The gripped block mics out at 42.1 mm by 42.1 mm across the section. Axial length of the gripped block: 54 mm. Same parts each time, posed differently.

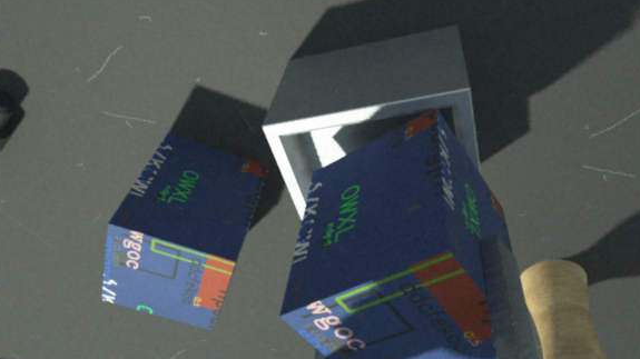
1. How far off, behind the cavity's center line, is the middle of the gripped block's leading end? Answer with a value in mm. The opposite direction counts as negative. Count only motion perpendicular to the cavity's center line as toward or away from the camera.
-0.4

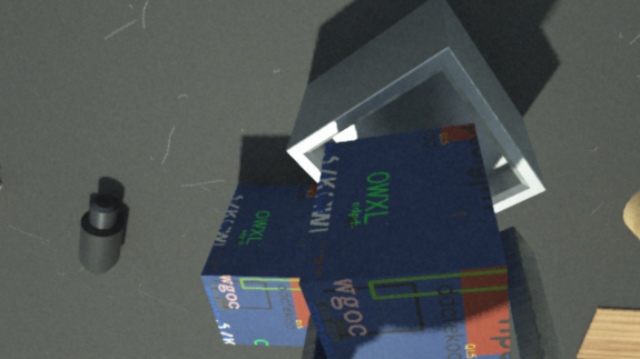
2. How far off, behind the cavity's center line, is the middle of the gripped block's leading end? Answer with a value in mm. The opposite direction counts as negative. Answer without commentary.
1.8

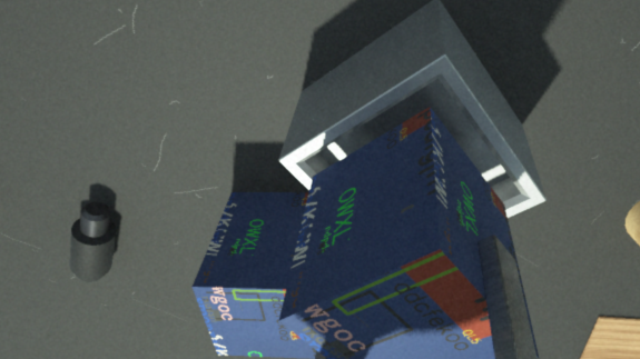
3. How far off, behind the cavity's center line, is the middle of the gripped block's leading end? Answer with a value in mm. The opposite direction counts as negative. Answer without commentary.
2.1

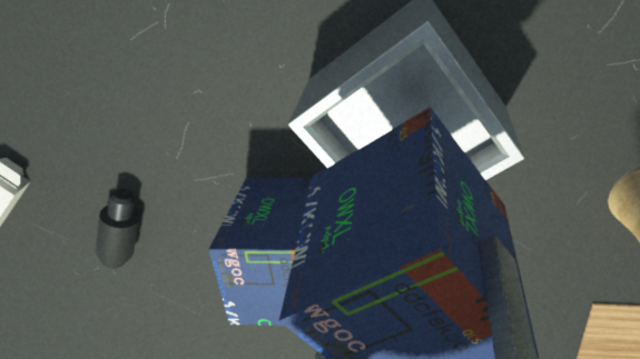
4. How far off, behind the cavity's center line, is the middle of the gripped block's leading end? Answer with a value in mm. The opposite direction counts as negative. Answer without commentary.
2.6

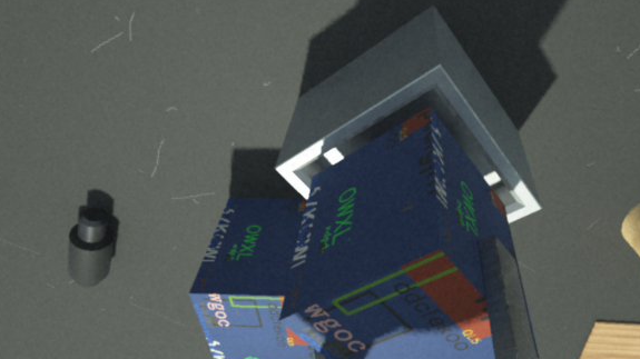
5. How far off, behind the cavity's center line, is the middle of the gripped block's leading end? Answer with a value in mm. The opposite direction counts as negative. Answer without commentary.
0.0

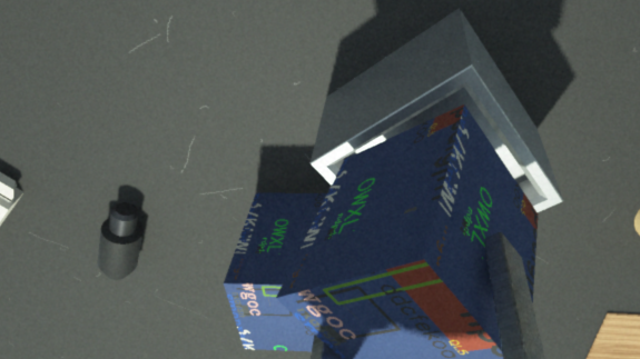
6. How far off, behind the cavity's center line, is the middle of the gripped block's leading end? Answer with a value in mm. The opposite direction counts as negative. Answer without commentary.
-7.3

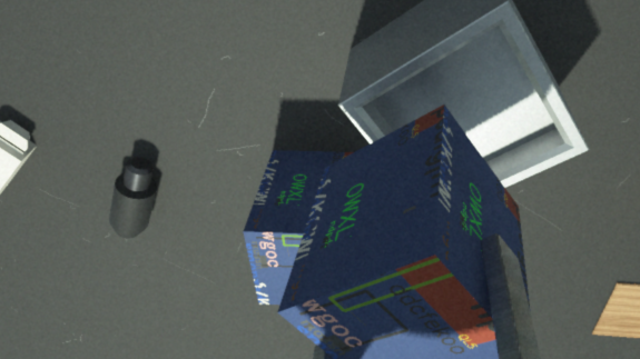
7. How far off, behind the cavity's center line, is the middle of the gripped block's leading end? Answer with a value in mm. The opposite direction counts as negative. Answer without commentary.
5.4

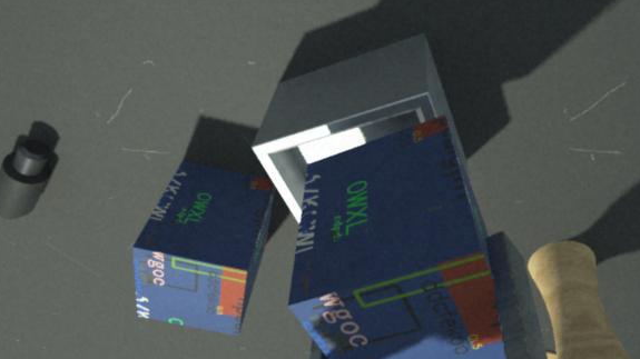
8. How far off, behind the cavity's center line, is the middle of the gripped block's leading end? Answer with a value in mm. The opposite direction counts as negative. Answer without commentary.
-9.2
